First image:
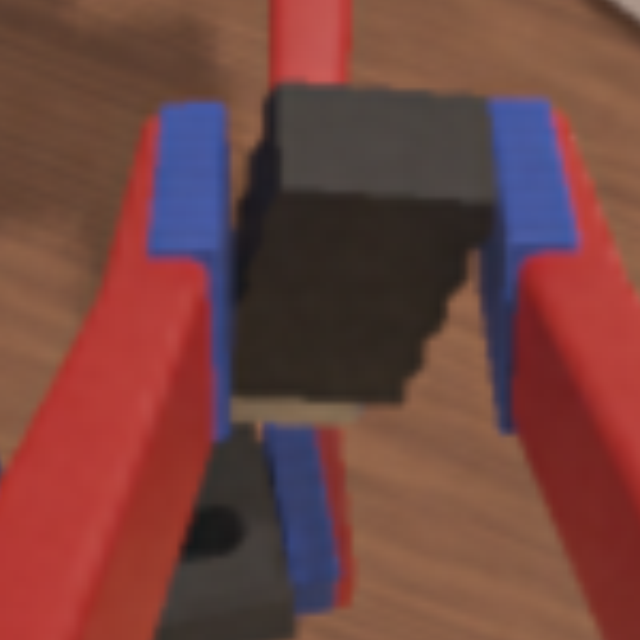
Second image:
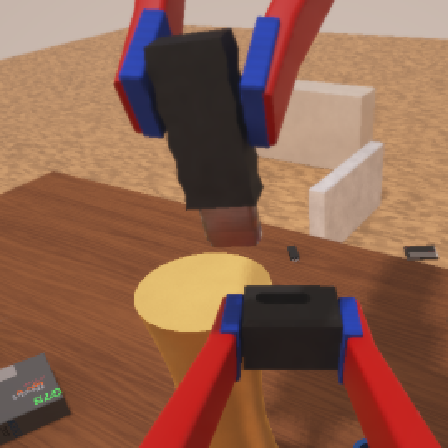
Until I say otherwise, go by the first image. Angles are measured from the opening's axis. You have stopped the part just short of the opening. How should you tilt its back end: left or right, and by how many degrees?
Left, 10°
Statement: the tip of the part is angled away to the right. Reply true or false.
false
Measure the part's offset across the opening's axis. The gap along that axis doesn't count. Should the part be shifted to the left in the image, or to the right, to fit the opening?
It should be shifted to the left.
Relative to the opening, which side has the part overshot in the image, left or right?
Right
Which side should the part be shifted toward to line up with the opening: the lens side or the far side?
the lens side
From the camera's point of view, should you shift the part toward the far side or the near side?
The near side
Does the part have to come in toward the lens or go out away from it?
in
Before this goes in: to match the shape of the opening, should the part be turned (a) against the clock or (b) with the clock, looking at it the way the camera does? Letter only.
a
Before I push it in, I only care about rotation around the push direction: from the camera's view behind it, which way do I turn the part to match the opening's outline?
Counterclockwise
